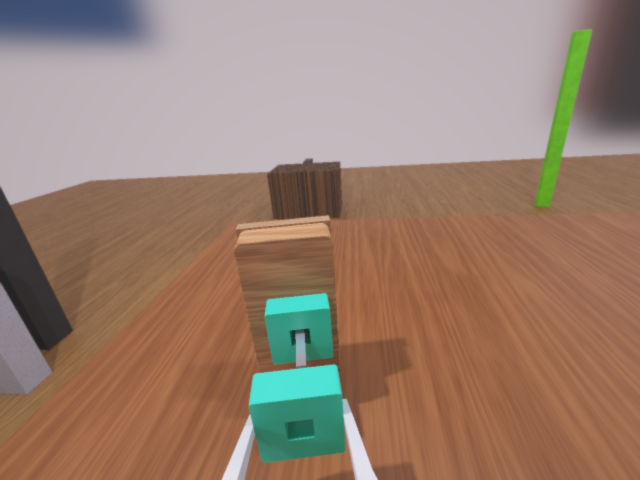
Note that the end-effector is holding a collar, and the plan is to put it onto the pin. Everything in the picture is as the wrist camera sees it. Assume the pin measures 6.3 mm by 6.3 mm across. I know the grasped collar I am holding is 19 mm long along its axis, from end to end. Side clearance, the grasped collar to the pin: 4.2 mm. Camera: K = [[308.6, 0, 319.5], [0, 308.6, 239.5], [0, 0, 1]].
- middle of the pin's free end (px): (301, 369)
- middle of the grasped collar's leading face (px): (299, 398)
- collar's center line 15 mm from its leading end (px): (299, 422)
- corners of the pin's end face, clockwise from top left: (296, 366), (305, 365), (306, 372), (297, 373)
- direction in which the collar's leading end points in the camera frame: [-0.08, -0.40, 0.91]
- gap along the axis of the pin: 22.5 mm
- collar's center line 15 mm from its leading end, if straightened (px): (299, 422)
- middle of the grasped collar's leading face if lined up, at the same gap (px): (302, 399)
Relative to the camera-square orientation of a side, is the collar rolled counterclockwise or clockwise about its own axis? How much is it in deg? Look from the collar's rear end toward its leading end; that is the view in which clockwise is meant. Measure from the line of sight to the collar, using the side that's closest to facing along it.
counterclockwise, 5 deg
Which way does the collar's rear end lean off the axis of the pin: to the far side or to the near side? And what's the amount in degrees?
0 deg
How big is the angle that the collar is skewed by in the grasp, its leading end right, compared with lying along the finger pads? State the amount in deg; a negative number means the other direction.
0
